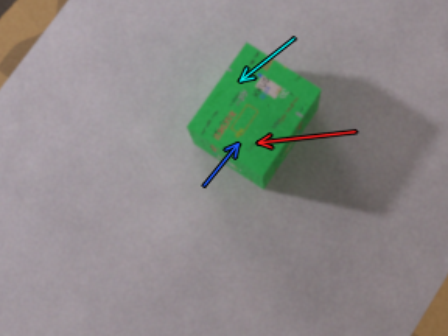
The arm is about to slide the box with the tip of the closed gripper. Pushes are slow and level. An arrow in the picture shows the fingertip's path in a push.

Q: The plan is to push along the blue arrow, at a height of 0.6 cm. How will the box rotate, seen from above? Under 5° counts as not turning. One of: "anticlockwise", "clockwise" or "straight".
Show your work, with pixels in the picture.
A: The push goes from [204, 185] to [238, 144].
In the picture, it goes mostly up.
The center of mass is at [255, 117]. Projected to the push's height, it's at [256, 124].
The push's line passes through the center of mass.
Pushing up, through the center of mass, slides it with almost no turn.
Answer: straight
